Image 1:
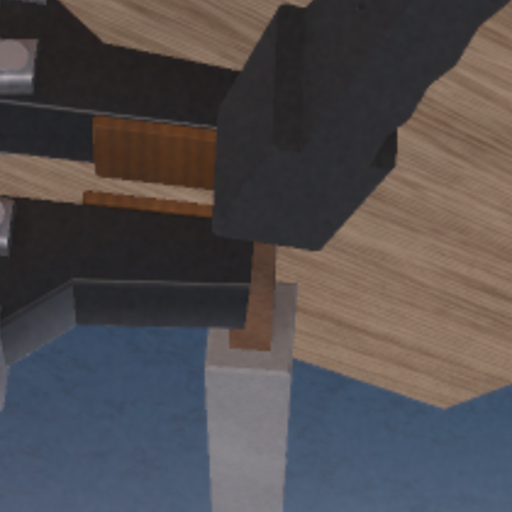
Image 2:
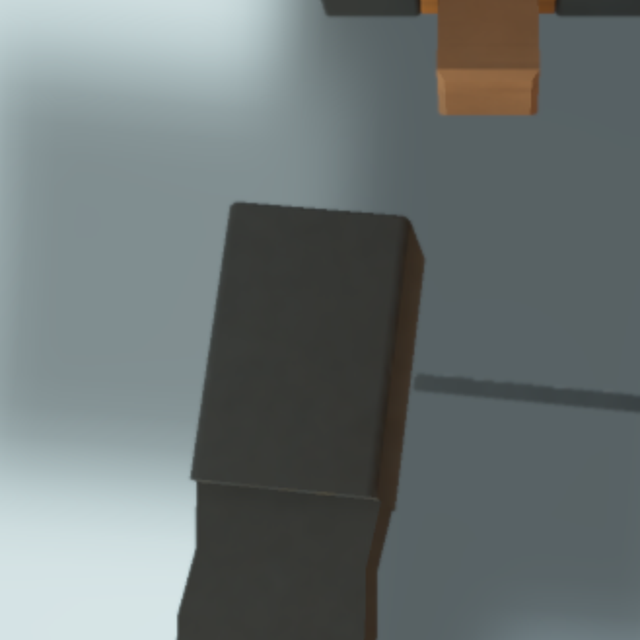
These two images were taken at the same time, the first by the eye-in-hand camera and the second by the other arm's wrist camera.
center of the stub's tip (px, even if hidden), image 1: (254, 132)
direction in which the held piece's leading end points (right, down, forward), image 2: [0.11, -0.98, 0.16]
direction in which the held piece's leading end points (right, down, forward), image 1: [-0.40, 0.24, 0.88]
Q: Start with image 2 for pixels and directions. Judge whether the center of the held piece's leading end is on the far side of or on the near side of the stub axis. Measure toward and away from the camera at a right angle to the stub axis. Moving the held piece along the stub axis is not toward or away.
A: far side
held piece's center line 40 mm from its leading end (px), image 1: (391, 11)
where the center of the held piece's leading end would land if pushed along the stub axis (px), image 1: (268, 234)
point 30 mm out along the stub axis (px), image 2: (488, 386)
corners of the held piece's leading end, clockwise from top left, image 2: (227, 199), (410, 215), (426, 259), (263, 245)
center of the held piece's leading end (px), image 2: (332, 231)
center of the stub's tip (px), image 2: (488, 98)
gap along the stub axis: 12.9 mm
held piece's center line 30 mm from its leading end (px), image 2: (288, 560)
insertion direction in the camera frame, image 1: [-0.14, 0.37, 0.92]
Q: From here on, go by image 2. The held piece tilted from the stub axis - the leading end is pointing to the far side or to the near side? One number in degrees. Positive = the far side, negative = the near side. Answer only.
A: -16
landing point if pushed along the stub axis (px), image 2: (339, 116)
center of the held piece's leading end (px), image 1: (270, 179)
